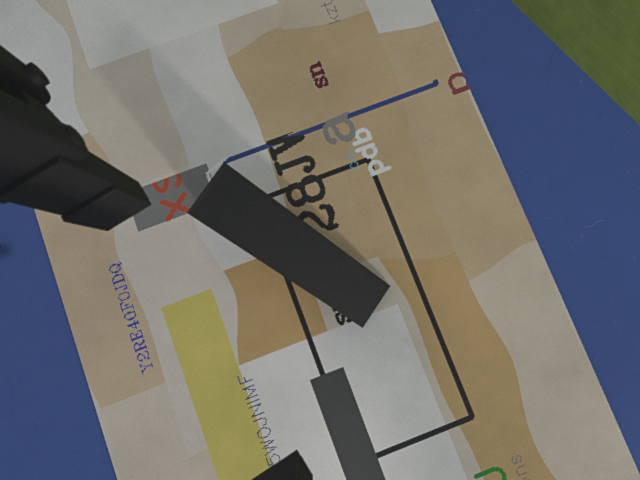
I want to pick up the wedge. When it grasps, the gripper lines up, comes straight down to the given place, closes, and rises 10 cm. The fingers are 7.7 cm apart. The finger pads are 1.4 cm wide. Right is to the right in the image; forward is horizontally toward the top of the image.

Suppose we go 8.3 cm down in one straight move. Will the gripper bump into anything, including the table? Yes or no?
Yes
